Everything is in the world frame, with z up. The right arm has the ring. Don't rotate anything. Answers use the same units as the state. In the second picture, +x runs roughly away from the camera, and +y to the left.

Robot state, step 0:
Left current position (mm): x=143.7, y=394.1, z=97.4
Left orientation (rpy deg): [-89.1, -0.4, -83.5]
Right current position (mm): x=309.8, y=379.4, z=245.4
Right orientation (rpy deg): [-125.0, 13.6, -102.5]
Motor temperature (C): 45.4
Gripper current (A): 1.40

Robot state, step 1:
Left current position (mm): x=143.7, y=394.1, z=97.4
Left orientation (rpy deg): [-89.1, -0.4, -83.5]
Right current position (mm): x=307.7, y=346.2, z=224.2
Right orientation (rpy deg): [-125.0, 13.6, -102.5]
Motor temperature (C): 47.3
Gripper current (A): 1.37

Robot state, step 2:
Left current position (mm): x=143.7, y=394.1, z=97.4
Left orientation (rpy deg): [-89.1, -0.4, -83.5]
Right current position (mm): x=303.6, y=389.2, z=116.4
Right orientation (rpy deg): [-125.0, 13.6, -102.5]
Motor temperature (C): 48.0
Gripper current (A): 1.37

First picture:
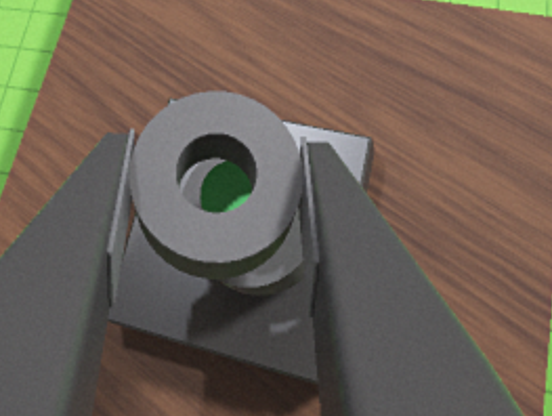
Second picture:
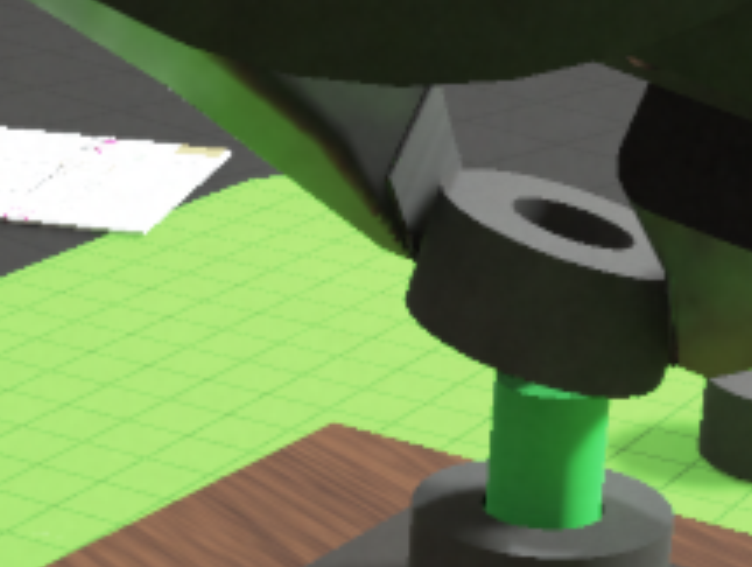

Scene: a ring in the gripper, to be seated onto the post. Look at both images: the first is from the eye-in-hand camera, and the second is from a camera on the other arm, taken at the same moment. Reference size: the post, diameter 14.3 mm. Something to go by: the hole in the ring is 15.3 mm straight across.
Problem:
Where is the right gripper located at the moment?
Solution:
x=303.6, y=389.2, z=116.4
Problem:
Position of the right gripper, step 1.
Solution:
x=307.7, y=346.2, z=224.2
